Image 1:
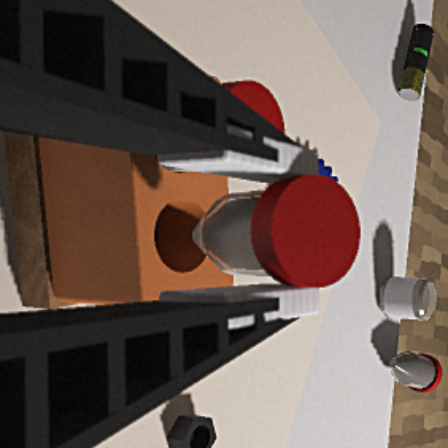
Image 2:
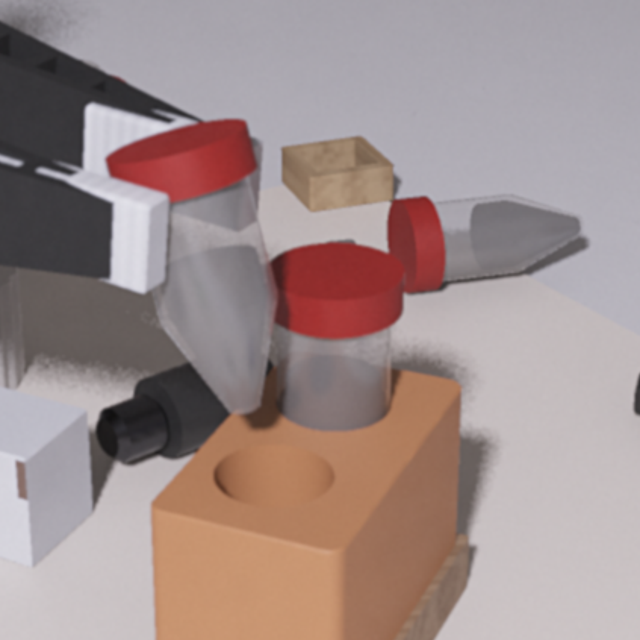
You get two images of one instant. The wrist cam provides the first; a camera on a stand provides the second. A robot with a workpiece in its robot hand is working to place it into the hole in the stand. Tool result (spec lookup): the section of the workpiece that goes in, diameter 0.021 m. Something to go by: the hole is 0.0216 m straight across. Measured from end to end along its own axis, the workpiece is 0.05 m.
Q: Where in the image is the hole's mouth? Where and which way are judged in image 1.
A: (184, 235)

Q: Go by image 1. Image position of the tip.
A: (200, 235)

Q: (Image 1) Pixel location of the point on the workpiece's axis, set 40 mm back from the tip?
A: (292, 232)

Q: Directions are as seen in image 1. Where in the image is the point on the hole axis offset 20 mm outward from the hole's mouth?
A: (238, 236)

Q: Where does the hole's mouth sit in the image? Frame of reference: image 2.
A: (273, 475)

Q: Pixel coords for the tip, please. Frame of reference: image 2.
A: (244, 408)

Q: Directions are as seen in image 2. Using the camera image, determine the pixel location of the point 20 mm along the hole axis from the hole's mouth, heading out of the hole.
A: (273, 375)

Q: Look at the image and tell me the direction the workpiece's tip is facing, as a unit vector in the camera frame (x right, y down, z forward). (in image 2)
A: [0.26, 0.94, 0.23]

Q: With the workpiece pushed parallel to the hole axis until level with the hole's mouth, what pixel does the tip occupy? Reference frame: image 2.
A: (245, 466)

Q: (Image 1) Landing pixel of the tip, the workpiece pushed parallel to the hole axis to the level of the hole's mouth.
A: (168, 234)

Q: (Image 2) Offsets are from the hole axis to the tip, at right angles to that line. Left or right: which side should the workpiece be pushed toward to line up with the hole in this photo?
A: right

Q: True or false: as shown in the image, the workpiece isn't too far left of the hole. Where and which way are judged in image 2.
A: False

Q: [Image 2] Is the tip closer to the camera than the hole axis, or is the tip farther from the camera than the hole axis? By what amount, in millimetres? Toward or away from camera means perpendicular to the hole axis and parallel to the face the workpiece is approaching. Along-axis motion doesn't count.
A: Farther, 2.9 mm

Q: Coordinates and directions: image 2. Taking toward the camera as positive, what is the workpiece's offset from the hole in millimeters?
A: -2.9 mm

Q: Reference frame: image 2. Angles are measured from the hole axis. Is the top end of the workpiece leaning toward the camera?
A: No

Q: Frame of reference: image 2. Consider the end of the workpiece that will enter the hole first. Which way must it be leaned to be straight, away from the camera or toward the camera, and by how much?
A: Away from the camera, 10.0°

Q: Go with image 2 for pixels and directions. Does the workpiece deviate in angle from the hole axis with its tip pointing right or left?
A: Right

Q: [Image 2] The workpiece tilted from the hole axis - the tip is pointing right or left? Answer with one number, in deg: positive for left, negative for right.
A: -13.2

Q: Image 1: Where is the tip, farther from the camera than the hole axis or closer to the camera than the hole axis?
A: Closer

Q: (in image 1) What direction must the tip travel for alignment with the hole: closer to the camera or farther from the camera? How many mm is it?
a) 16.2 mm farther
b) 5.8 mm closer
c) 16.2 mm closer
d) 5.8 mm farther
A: d
